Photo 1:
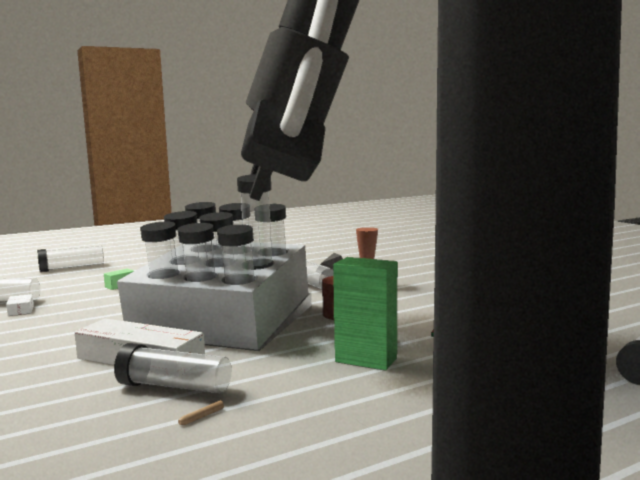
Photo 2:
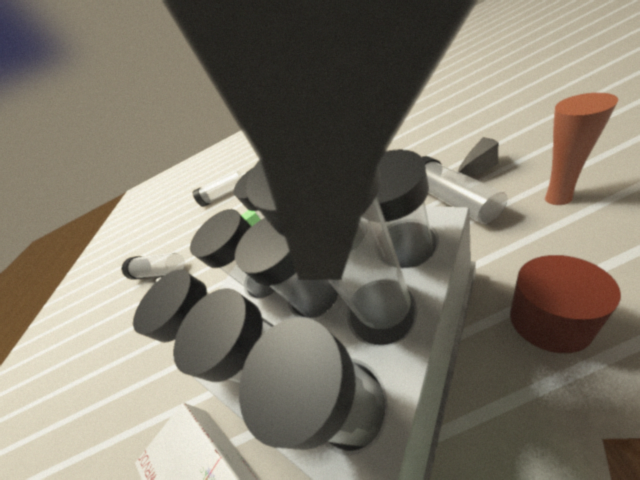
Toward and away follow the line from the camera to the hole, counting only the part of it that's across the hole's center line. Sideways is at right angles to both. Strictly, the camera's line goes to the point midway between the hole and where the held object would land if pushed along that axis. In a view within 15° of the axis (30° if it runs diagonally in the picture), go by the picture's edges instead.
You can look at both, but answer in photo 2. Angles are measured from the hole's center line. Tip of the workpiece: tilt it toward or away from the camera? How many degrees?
Toward, 2°

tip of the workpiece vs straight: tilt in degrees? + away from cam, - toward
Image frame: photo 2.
+2°

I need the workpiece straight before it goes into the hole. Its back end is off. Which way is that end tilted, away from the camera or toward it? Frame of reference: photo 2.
Toward the camera.

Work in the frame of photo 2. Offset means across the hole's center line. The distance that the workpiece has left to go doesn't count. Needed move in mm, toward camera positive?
2.7 mm

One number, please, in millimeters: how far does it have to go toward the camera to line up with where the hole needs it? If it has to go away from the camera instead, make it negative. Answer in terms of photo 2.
+2.7 mm

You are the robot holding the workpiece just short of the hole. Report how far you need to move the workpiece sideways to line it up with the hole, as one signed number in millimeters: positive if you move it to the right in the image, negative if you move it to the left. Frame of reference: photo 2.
-2.3 mm

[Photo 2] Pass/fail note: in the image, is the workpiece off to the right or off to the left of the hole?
Off to the right

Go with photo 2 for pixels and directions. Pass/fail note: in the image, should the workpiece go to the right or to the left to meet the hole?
To the left
